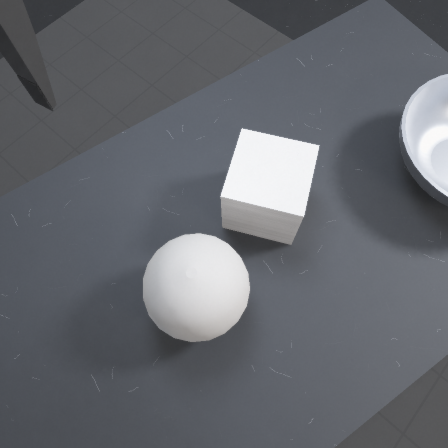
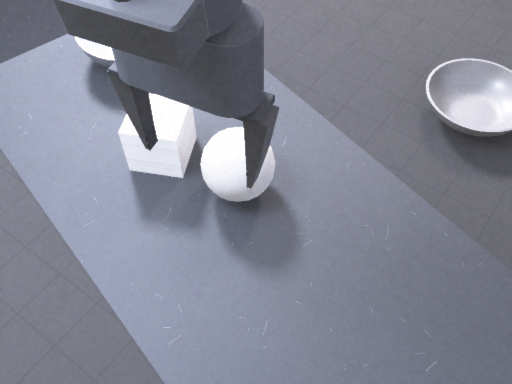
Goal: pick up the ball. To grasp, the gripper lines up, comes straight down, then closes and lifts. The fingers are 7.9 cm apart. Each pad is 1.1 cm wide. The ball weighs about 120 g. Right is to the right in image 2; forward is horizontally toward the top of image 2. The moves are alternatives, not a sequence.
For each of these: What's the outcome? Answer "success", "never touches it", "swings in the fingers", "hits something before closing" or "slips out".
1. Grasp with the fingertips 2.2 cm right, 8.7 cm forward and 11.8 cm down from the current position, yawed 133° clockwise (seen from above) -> success
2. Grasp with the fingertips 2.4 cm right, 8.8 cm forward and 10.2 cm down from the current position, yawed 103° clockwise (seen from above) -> success
